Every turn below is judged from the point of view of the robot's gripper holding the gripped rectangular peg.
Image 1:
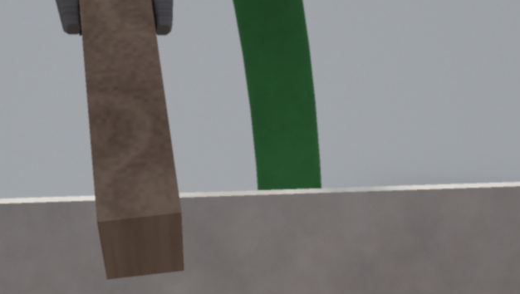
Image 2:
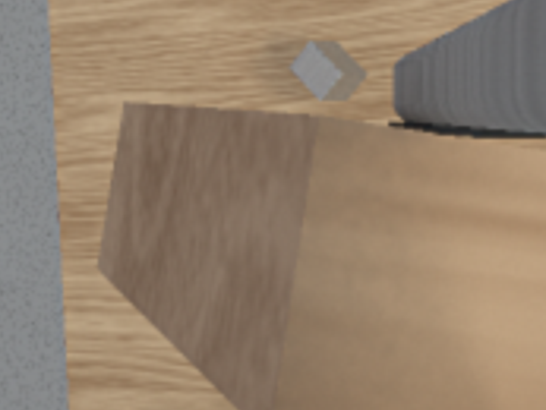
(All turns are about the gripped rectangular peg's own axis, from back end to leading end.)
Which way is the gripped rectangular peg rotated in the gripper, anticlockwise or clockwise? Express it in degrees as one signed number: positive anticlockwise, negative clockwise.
-9
